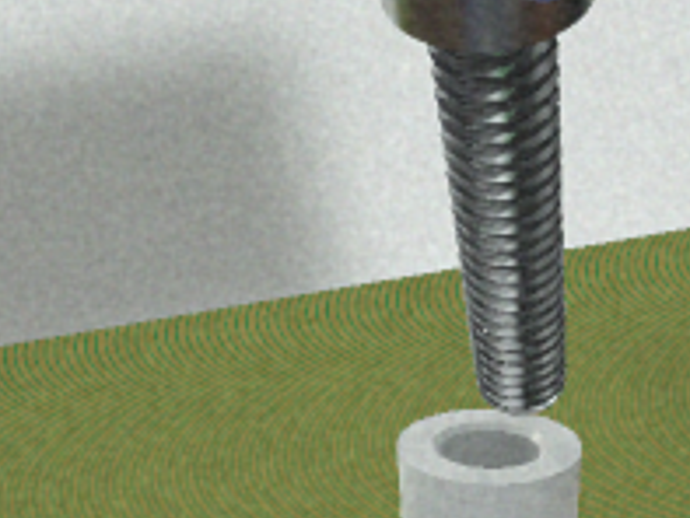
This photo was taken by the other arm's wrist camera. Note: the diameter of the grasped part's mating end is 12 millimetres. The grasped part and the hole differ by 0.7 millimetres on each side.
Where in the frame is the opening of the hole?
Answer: (490, 443)
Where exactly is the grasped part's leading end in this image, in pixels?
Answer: (522, 382)
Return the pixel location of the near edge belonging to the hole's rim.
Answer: (489, 465)
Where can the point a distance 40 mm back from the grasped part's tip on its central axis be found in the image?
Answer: (495, 58)
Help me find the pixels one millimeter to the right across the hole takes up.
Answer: 7.7
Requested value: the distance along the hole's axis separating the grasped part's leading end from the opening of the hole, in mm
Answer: 6 mm
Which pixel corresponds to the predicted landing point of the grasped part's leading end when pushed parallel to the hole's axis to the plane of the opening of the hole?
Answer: (521, 429)
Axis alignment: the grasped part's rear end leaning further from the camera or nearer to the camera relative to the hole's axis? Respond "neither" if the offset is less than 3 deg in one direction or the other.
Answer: nearer
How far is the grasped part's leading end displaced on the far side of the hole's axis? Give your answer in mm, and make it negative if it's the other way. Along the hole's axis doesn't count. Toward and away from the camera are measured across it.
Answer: +5
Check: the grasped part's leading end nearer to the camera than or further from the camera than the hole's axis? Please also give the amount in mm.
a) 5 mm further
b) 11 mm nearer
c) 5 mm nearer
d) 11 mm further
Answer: a
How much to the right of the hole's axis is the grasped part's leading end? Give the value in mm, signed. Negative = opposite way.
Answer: +4
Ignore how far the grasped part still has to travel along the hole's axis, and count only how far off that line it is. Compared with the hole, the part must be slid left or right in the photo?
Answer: Left
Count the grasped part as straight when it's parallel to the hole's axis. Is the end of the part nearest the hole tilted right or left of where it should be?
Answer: right
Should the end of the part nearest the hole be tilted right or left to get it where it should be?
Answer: left
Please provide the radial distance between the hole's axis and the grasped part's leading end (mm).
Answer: 6 mm
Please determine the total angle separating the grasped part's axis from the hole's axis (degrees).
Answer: 27 deg
